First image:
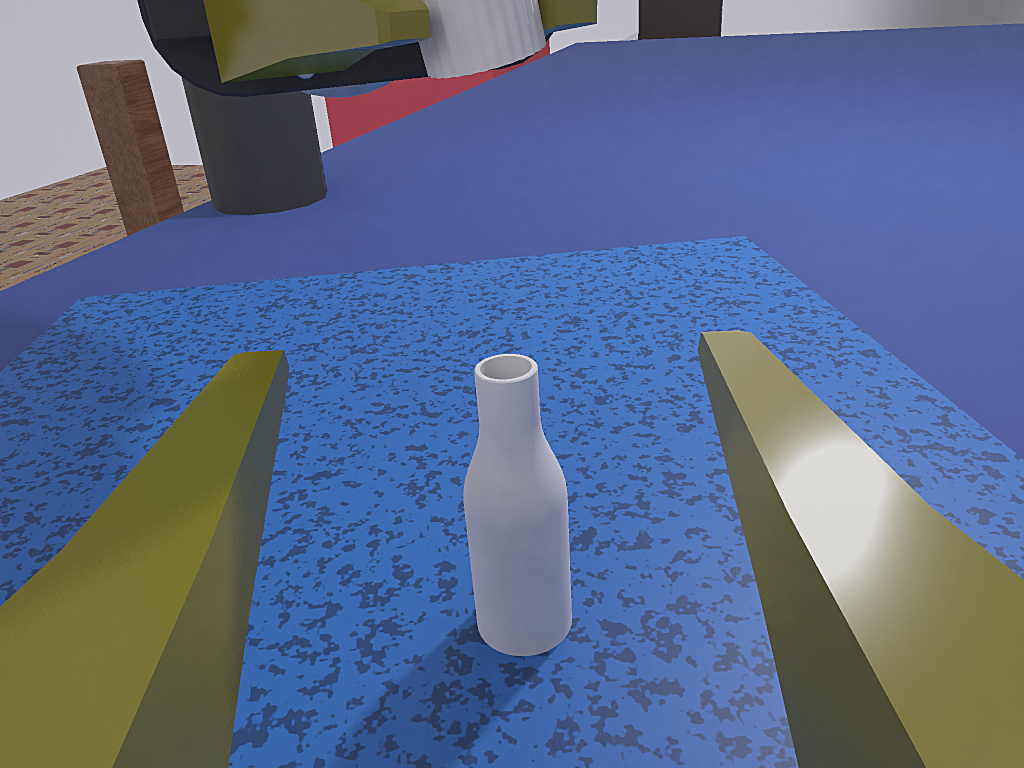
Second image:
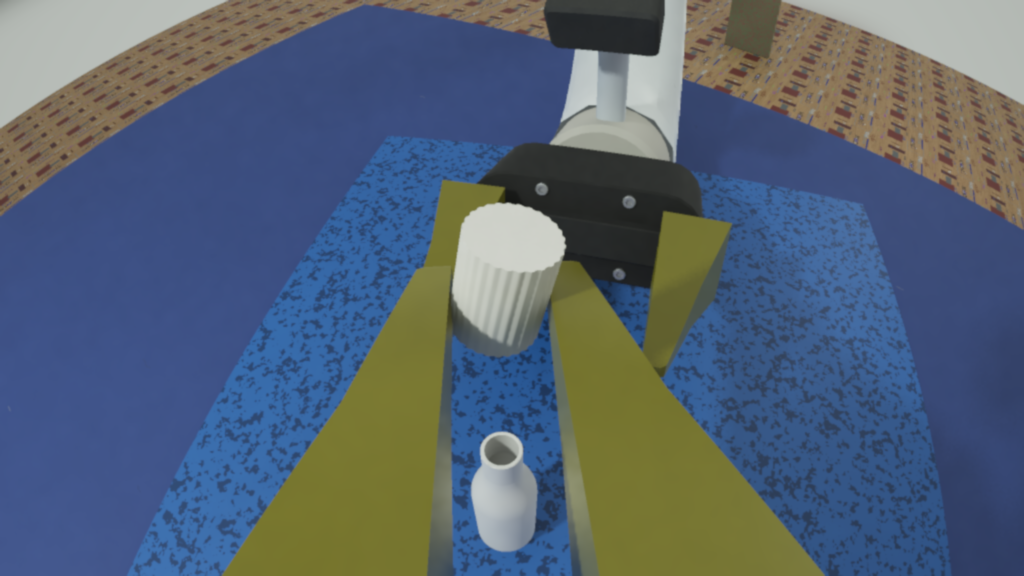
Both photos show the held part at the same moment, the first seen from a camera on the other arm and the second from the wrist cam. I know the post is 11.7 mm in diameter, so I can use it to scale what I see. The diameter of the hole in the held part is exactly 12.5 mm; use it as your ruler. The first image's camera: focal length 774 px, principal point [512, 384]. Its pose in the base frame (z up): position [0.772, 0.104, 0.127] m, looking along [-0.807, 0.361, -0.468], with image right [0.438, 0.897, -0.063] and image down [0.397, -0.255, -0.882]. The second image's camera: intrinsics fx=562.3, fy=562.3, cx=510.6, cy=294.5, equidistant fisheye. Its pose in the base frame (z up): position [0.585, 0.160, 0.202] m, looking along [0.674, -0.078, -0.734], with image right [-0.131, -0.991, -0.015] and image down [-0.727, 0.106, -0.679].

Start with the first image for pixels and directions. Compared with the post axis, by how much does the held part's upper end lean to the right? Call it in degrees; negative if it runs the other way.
-10
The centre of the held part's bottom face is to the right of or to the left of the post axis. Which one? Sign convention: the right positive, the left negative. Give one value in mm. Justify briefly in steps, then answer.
Bottom at [486, 58], post at [505, 367]
Gap along the axis ≈ 52.8 mm
Pushed straight on, it lands at [509, 371]
Its miss has a component of 3.0 px to the right
Scale that way ≈ 5.46 px/mm
Offset = 3.0 / 5.46 = 0.5 mm
So: 0.5
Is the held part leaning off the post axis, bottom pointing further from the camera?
Yes
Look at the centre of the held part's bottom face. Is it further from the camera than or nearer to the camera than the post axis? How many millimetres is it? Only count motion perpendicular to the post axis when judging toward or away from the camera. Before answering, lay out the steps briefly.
The first image: bottom at [486, 58], post at [505, 367]
The second image: bottom at [494, 320], post at [501, 450]
Let g be the gap along the axis, d the offset away from the first image's camera, and s the offset to the right in the first image
s ≈ 0.6 mm
In the first image it looks 46.4 mm out along the axis: 0.89 g + 0.45 d = 46.4
In the second image it looks 25.6 mm out along the axis: 0.45 g - 0.84 d + 0.31 s = 25.6
Solving: g = 53.1 mm, d = -1.8 mm
So: Nearer, 1.8 mm
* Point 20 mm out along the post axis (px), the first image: [498, 263]
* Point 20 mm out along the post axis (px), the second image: [499, 413]
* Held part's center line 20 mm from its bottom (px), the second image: [511, 246]
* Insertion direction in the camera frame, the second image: [0.01, 0.68, 0.73]
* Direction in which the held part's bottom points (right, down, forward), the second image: [-0.17, 0.69, 0.71]
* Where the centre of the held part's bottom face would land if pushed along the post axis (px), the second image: [501, 444]
